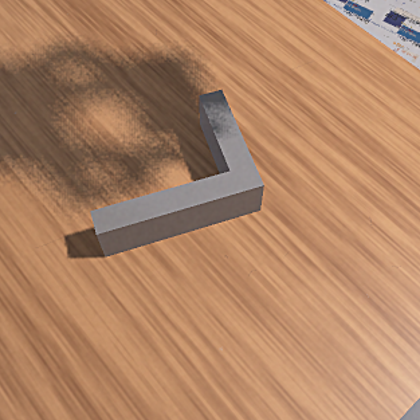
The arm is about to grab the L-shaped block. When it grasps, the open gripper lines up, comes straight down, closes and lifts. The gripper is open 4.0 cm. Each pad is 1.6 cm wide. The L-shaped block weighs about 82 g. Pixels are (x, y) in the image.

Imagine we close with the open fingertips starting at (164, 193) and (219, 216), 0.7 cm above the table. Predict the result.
A finger hits the L-shaped block on the way in.
